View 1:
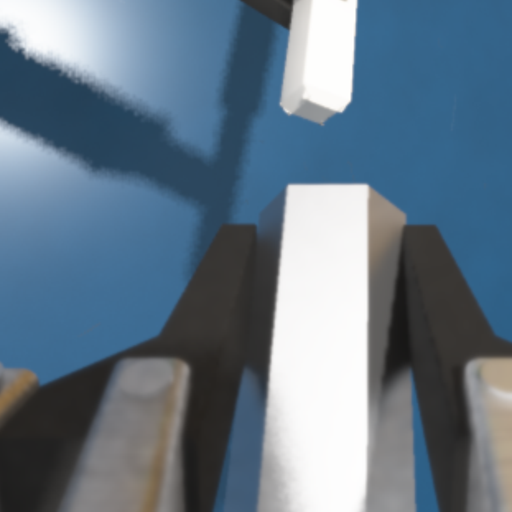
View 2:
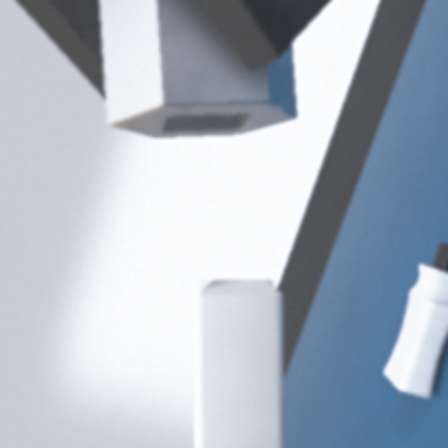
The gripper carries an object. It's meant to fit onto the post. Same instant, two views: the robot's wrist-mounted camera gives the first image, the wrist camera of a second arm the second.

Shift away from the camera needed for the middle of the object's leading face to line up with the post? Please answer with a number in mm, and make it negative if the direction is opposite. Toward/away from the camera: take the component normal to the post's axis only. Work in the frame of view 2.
-3
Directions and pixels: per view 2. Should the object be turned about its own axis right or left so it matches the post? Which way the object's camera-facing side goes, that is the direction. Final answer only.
Left
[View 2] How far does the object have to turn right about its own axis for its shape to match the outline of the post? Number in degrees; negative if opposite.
-6
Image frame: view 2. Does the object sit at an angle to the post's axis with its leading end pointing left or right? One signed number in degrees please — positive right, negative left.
3
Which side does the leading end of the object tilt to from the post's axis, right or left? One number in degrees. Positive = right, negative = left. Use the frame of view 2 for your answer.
3
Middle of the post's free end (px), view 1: [313, 112]
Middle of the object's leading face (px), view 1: [332, 212]
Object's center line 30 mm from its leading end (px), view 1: [322, 435]
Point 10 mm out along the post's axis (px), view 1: [308, 164]
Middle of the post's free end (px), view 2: [236, 278]
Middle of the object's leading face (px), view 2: [205, 123]
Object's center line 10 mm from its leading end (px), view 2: [200, 39]
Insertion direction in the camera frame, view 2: [0.01, 1.00, -0.03]
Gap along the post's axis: 18 mm
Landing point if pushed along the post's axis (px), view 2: [207, 278]
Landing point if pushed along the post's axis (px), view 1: [339, 110]
